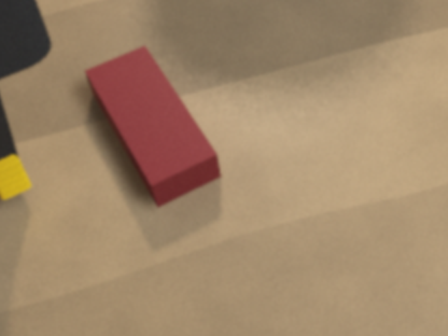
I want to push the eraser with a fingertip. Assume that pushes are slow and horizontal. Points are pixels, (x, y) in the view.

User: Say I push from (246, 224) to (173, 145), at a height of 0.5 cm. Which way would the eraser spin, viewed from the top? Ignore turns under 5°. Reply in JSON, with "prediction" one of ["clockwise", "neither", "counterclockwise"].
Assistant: {"prediction": "neither"}
